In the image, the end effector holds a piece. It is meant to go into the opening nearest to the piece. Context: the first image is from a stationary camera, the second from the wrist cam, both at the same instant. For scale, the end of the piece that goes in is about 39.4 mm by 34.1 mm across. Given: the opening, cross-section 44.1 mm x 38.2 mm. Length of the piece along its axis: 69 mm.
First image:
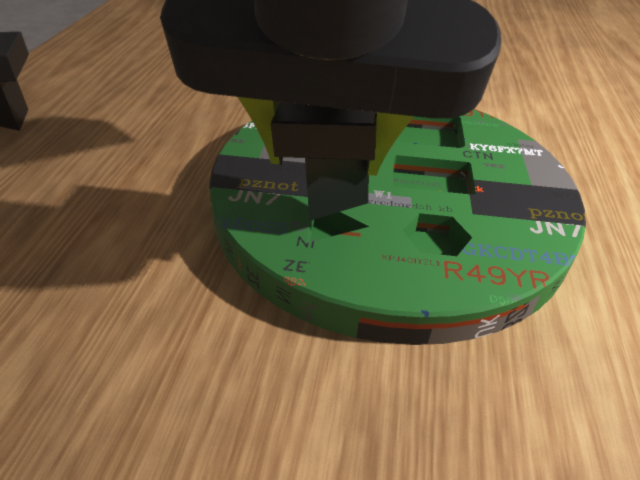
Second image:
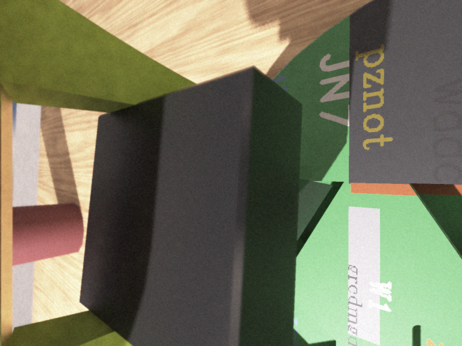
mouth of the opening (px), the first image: [330, 222]
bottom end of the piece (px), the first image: [331, 201]
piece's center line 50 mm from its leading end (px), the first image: [329, 130]
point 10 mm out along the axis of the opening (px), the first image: [331, 210]
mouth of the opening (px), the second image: [296, 206]
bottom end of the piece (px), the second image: [285, 209]
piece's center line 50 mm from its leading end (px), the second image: [204, 213]
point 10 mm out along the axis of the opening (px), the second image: [287, 208]
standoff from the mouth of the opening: 15.4 mm
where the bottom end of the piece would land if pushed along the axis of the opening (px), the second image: [299, 206]
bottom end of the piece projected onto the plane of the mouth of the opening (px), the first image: [330, 220]

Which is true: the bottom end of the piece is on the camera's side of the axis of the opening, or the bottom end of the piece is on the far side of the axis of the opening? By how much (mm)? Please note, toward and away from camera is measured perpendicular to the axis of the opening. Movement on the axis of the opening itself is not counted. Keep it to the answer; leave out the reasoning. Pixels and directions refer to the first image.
far side, 1.8 mm

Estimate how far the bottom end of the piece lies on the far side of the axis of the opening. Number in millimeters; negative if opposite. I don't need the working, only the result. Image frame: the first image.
1.8

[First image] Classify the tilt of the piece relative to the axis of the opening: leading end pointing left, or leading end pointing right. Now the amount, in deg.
right, 4 deg

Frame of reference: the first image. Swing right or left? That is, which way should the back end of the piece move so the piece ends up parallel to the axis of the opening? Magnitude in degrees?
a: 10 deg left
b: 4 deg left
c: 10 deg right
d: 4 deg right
d

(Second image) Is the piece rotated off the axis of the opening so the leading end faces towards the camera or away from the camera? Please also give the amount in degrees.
away, 1 deg

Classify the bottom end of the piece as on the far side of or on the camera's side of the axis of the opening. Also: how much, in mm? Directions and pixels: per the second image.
camera's side, 1.8 mm

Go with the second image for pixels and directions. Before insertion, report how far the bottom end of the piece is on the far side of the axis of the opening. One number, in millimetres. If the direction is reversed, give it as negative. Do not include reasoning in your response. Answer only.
-1.8

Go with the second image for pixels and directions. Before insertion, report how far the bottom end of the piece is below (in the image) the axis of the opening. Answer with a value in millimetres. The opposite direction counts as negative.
0.4

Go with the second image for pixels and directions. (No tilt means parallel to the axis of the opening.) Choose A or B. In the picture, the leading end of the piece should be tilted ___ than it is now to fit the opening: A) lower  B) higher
B
